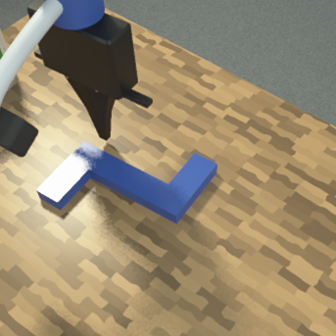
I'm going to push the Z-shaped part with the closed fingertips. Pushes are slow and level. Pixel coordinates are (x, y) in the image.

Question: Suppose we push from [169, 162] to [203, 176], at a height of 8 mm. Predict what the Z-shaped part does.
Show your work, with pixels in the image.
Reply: In the image, it goes mostly right.
The center of mass is at [128, 181].
The push's line passes above the center of mass.
Pushing right, above the center of mass, turns it clockwise.
Answer: It slides, and turns clockwise by about 10° (seen from above).
